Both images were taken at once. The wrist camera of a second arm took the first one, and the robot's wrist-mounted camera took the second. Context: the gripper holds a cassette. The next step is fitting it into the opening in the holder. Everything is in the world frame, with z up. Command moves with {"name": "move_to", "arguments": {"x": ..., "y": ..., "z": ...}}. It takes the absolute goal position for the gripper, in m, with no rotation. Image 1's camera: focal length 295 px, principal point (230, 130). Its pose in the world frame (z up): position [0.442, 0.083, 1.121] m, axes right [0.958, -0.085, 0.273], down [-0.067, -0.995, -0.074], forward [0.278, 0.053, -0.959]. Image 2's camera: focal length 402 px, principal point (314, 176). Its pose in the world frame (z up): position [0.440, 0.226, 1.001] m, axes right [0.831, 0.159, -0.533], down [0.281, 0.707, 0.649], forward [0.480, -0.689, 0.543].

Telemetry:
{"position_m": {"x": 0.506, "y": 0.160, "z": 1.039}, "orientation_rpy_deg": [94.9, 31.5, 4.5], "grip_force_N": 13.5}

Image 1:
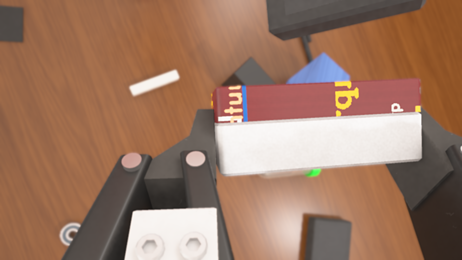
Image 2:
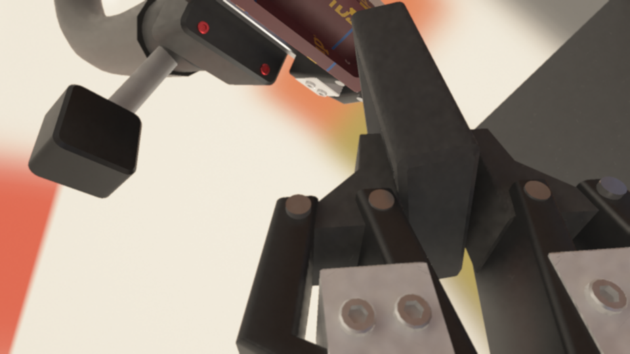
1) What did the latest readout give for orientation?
[94.9, 31.5, 4.5]
